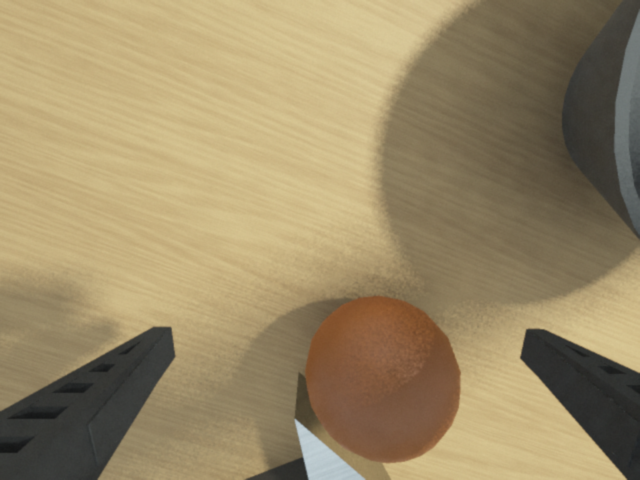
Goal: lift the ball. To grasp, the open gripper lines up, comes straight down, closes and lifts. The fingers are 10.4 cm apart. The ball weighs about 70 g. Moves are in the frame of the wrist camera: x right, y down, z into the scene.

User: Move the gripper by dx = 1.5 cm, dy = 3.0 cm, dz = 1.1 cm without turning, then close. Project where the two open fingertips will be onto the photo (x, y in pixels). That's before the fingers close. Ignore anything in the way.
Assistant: (233, 421) and (544, 421)

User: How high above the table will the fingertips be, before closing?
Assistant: 5.5 cm

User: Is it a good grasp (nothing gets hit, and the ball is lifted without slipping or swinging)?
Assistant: No.

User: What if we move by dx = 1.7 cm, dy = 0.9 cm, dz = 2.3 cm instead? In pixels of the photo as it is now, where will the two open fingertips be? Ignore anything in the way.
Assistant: (248, 345) and (527, 347)

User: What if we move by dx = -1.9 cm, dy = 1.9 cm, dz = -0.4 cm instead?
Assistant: (102, 413) and (466, 414)

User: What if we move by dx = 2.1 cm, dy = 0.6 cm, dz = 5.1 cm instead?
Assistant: (271, 318) and (495, 319)

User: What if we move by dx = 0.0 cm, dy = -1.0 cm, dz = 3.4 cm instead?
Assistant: (213, 289) and (468, 291)

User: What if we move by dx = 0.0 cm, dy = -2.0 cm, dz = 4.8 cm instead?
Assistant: (223, 262) and (453, 264)

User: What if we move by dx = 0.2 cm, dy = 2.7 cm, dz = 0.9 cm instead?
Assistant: (194, 415) and (511, 415)
